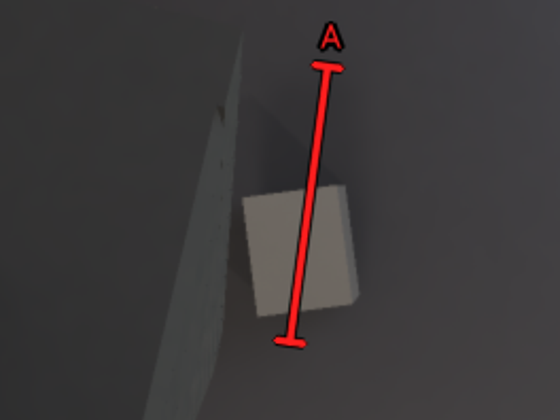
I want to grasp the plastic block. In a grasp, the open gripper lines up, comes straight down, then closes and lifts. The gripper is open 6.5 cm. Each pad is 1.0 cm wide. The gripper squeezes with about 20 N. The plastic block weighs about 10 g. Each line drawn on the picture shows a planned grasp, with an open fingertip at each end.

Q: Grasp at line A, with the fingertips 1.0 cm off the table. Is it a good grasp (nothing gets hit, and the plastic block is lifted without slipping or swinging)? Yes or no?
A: Yes
